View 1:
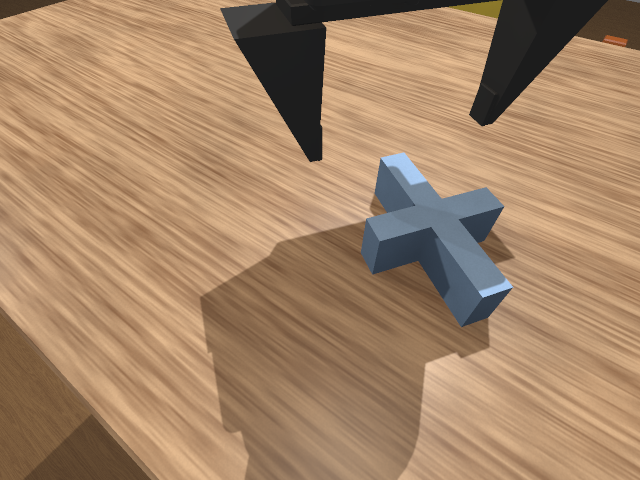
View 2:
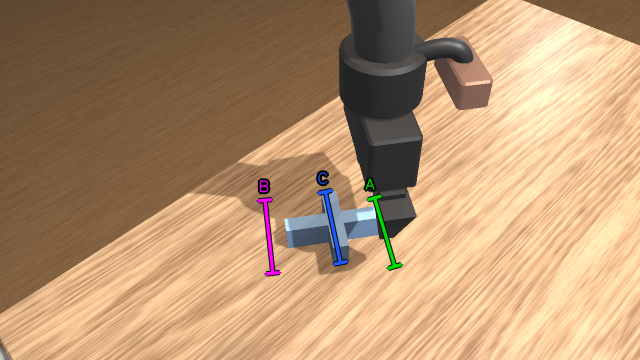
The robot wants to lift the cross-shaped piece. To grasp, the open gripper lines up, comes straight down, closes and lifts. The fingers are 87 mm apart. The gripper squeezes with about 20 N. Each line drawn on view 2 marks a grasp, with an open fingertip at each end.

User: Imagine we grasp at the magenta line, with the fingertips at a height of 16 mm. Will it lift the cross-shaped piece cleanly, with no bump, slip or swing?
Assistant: No
